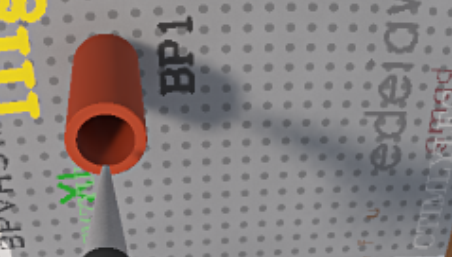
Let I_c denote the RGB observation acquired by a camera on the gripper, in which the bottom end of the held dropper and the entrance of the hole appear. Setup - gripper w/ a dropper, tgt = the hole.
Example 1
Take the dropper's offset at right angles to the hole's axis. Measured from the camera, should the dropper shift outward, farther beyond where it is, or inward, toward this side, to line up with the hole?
Inward

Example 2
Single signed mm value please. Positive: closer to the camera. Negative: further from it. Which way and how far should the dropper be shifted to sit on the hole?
1.1

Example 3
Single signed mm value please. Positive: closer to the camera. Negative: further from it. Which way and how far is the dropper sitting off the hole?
-1.1
